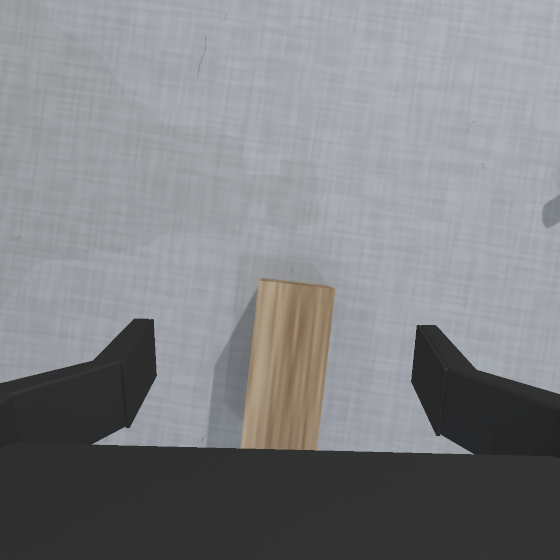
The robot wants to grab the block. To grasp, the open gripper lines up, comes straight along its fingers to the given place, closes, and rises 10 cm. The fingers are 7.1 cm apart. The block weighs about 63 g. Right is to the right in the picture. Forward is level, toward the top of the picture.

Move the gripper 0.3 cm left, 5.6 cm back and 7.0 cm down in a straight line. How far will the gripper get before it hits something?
All the way
